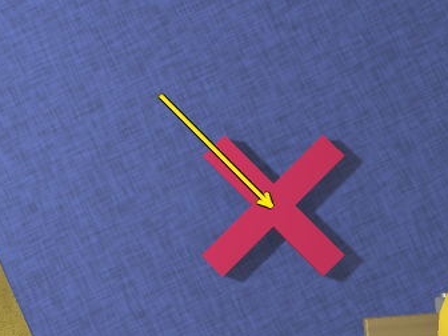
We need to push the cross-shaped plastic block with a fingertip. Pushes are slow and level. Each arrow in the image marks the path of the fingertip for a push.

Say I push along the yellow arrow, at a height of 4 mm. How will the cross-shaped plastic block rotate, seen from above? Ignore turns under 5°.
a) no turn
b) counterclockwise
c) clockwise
a
